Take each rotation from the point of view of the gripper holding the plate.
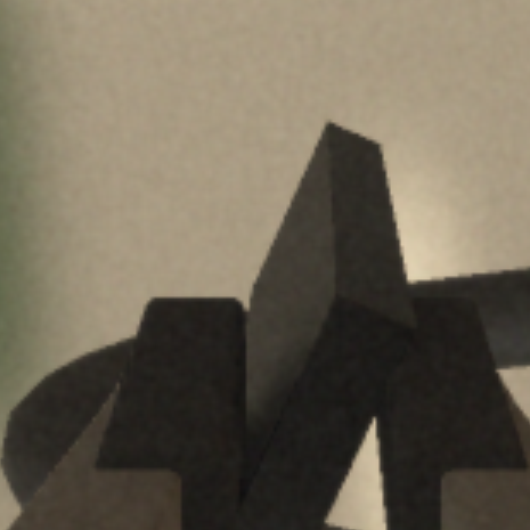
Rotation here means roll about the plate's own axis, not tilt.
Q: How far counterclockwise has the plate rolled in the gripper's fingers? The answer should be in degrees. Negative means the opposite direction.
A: -24
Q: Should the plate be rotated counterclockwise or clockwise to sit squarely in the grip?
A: counterclockwise
